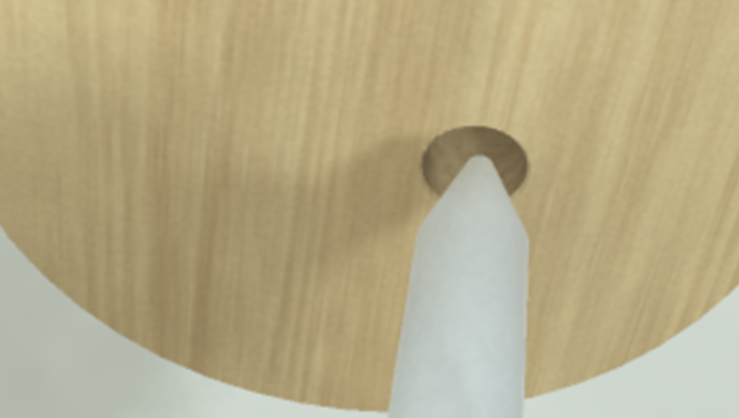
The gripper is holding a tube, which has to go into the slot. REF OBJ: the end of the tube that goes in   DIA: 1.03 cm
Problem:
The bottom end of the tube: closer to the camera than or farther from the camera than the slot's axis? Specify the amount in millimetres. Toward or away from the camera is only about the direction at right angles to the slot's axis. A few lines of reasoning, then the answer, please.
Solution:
Tip at [479, 164], slot at [474, 169]
Gap along the axis ≈ 5.6 mm
Pushed straight in, it lands at [481, 127]
Its miss has a component of 42.2 px closer to the camera
Scale that way ≈ 7.24 px/mm
Offset = 42.2 / 7.24 = 5.8 mm
Answer: closer, 5.8 mm

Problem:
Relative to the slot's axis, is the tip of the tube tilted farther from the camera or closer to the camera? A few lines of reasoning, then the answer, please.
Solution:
Tip at [479, 164]
20 mm back along its center line: [462, 353]
If it were straight, that would be at [471, 340]
The difference has a component of 13.9 px farther from the camera
At about 8.46 px/mm, that's 13.9 / 8.46 = 1.6 mm
Its rear end leans asin(1.6 / 20) = 5° that way, so its tip points closer to the camera
Answer: closer

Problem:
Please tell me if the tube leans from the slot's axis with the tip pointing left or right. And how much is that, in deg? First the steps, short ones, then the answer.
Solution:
Tip at [479, 164]
20 mm back along its center line: [462, 353]
If it were straight, that would be at [471, 340]
The difference has a component of 9.1 px left
At about 12.37 px/mm, that's 9.1 / 12.37 = 0.7 mm
Its rear end leans asin(0.7 / 20) = 2° that way, so its tip points right
Answer: right, 2°

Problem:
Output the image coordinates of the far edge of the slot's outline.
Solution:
[472, 209]

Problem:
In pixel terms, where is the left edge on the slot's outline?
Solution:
[421, 168]

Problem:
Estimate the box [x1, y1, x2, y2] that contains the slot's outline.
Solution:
[421, 128, 527, 209]

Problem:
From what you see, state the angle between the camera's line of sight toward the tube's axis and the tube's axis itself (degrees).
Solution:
47°
